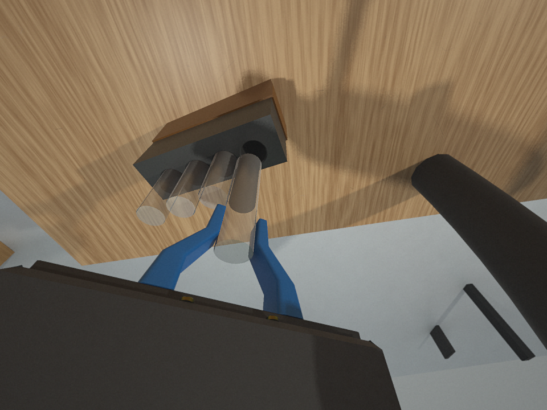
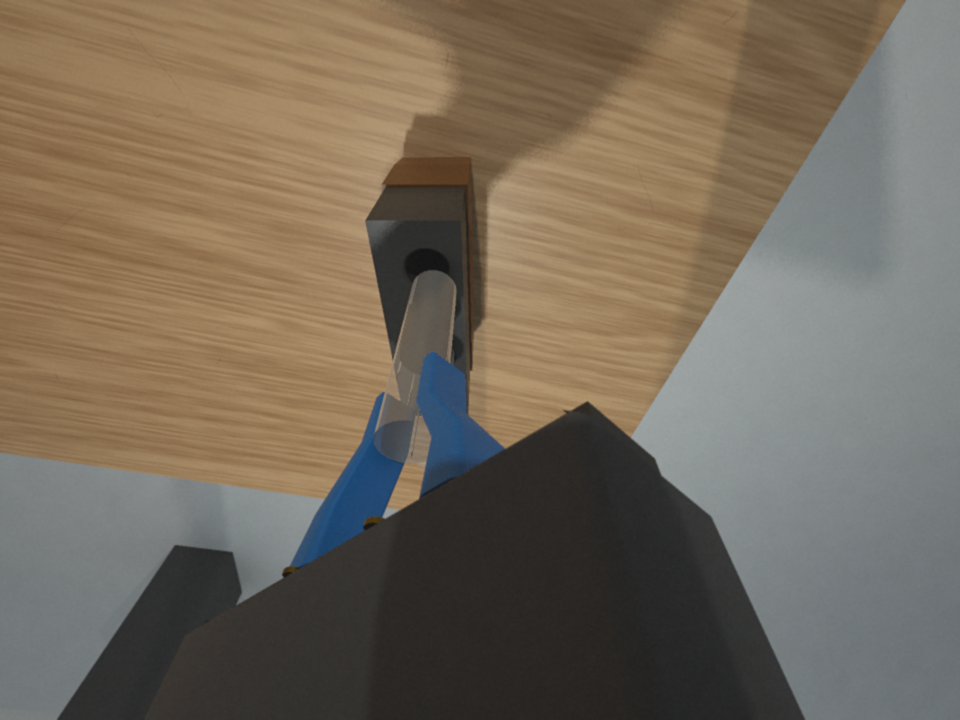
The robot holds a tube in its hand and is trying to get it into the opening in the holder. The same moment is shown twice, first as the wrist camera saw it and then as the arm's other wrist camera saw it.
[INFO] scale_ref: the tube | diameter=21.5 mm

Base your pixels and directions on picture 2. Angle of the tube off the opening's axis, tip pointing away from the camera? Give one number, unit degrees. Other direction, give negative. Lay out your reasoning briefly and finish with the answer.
Tip at (434, 289)
50 mm back along its center line: (423, 354)
If it were straight, that would be at (422, 354)
The difference has a component of 0.2 px away from the camera
At about 1.94 px/mm, that's 0.2 / 1.94 = 0.1 mm
Its back end leans asin(0.1 / 50) = 0° that way
Final answer: 0
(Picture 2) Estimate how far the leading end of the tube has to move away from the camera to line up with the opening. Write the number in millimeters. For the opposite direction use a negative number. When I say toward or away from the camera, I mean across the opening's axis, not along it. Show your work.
Picture 2: tip at (434, 289), opening at (427, 270)
Picture 1: tip at (249, 164), opening at (253, 153)
Let g be the gap along the axis, d the offset away from picture 2's camera, and s the offset to the right in picture 2
s ≈ 5.4 mm
In picture 2 it looks 7.7 mm out along the axis: 0.48 g + 0.88 d - 0.02 s = 7.7
In picture 1 it looks -2.2 mm across the axis (right is positive): -0.96 d + 0.27 s = -2.2
Solving: g = 9.3 mm, d = 3.8 mm
Final answer: -3.8
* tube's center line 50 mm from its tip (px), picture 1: (242, 201)
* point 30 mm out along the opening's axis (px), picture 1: (250, 171)
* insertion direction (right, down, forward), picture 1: [0.01, -0.65, 0.76]
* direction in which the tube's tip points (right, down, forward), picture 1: [0.01, -0.65, 0.76]
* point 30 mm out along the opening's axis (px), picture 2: (419, 303)
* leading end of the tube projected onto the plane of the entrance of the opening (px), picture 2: (436, 279)
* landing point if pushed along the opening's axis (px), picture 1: (250, 159)
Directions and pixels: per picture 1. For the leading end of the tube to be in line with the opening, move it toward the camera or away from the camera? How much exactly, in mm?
toward, 6.3 mm
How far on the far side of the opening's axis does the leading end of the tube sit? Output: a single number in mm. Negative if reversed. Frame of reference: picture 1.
6.3
